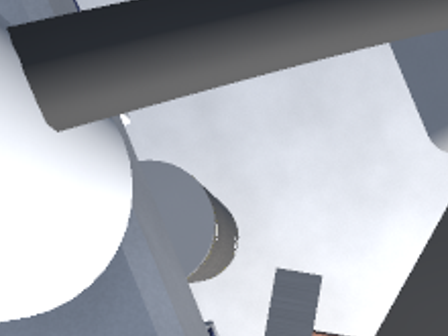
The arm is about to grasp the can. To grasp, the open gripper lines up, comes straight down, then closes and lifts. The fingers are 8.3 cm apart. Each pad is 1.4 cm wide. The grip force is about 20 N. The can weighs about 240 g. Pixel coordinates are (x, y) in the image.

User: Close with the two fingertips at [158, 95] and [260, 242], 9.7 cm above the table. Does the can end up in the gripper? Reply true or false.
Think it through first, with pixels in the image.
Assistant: Way in: clear.
The fingers overlap it by 3.7 cm from their tips.
They only catch its edge, so the first finger pushes it aside.
Answer: false
